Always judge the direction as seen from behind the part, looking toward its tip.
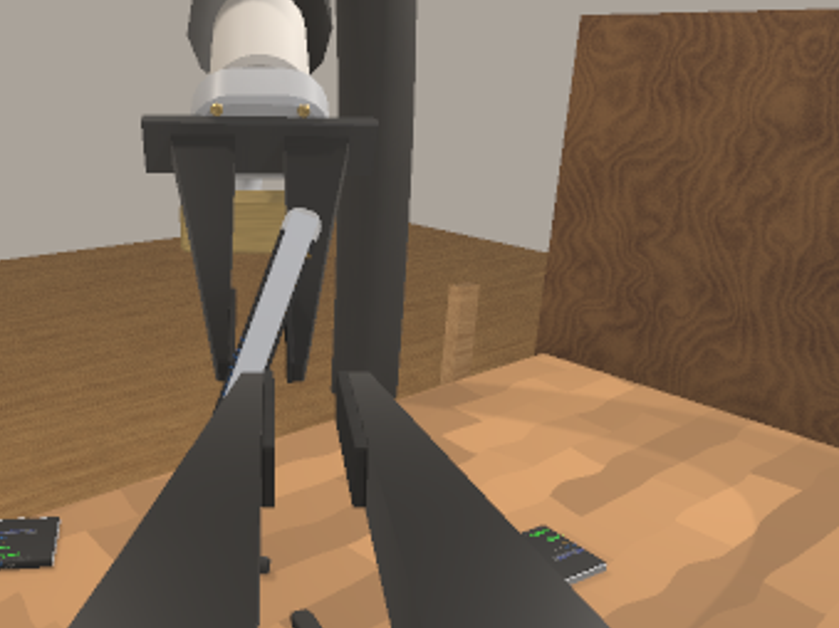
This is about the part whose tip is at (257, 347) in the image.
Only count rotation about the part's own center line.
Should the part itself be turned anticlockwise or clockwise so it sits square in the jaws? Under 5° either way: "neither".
clockwise
